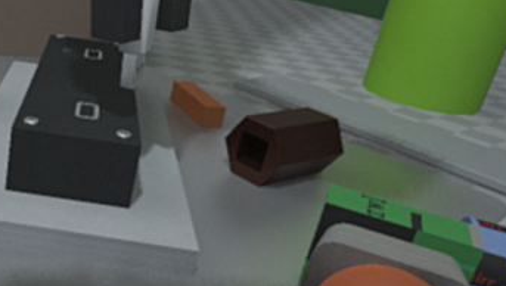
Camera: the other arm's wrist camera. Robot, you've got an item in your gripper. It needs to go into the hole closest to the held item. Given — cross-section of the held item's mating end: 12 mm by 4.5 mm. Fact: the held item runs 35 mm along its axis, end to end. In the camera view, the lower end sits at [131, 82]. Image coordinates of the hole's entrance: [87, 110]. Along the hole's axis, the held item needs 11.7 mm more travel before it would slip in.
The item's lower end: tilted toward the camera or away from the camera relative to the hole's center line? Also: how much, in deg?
Away, 5°
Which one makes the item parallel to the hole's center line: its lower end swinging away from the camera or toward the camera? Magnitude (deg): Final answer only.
Toward, 5°
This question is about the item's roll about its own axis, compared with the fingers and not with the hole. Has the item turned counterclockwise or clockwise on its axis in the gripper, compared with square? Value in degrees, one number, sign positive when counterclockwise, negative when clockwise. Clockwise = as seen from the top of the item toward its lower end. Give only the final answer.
25
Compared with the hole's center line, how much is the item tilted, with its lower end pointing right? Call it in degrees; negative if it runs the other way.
3
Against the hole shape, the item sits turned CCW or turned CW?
CW
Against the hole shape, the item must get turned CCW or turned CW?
CCW
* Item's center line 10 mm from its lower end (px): [134, 53]
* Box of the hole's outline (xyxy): [78, 103, 95, 117]
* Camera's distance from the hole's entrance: 21.1 cm
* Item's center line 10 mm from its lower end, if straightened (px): [136, 53]
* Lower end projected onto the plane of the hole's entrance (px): [125, 115]
